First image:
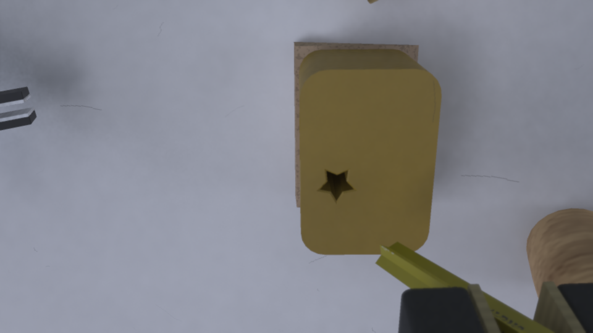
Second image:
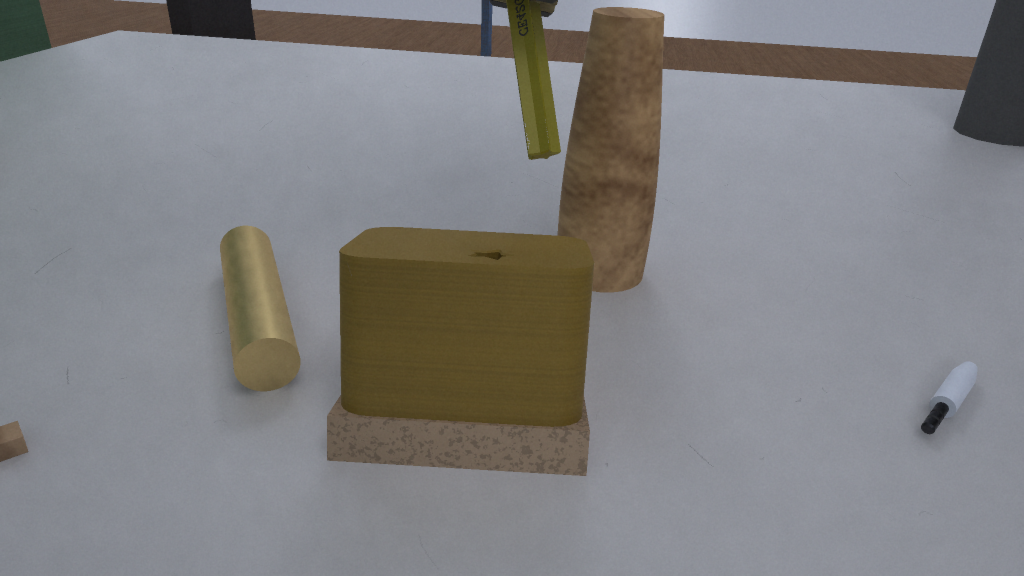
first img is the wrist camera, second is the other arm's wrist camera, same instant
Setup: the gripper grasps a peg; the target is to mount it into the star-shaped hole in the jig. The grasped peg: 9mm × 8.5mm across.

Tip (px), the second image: (543, 156)
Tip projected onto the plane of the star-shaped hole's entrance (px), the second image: (538, 246)
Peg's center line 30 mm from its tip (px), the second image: (527, 44)
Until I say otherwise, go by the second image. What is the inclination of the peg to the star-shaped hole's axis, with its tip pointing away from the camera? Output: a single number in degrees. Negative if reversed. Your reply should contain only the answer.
-18.5
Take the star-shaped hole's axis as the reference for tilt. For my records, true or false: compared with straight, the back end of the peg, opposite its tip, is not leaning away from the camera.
False
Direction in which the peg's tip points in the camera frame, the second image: [0.14, 0.99, -0.07]
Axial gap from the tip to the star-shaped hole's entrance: 24 mm
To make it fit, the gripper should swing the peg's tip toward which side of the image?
Left
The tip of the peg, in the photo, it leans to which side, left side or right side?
right
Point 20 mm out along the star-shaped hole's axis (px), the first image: (342, 212)
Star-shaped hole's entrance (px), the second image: (490, 253)
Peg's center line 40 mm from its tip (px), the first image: (476, 312)
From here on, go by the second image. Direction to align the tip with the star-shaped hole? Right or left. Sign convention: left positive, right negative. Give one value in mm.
12
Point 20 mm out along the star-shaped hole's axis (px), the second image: (493, 173)
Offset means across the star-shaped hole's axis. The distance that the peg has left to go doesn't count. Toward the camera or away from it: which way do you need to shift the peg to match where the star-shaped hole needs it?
Toward
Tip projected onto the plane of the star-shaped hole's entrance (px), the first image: (376, 218)
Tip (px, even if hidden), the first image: (388, 255)
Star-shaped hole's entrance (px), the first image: (337, 184)
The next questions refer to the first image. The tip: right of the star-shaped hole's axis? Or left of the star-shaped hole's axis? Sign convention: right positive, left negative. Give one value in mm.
10
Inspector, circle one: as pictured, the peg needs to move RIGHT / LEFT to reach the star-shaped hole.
Left
